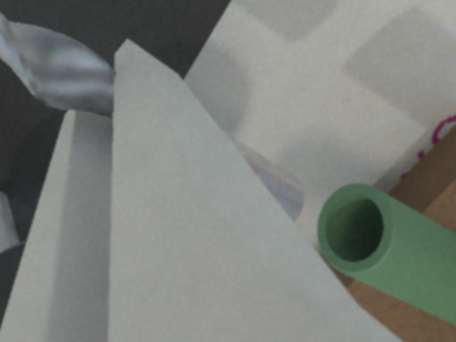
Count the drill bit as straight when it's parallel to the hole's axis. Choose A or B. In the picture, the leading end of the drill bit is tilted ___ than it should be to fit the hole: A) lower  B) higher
A
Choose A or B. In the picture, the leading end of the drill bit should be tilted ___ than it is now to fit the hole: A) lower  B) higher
B
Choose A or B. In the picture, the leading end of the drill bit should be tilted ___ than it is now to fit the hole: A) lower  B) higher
B
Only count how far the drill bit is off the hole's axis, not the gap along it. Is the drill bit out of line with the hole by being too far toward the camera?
No
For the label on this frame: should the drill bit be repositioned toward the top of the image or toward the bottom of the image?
Top
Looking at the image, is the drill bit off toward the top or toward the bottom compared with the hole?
It's off toward the bottom of the image.
